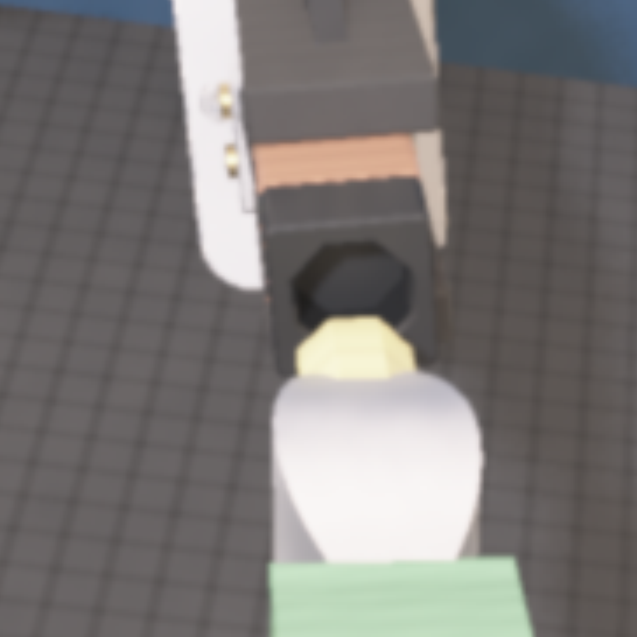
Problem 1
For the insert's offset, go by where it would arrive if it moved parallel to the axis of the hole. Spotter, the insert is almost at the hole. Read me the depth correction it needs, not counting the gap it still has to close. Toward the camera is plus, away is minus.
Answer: +1.5 mm
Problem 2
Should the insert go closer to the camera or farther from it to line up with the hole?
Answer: Closer
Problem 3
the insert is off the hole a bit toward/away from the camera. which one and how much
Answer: away, 1.5 mm
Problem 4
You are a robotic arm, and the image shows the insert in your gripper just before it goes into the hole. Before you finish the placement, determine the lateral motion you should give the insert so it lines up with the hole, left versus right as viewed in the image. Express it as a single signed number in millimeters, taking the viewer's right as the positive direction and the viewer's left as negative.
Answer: +1.0 mm
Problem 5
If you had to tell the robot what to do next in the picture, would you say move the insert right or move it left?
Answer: I'd say move it right.
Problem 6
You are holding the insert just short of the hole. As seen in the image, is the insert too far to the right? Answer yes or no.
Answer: No
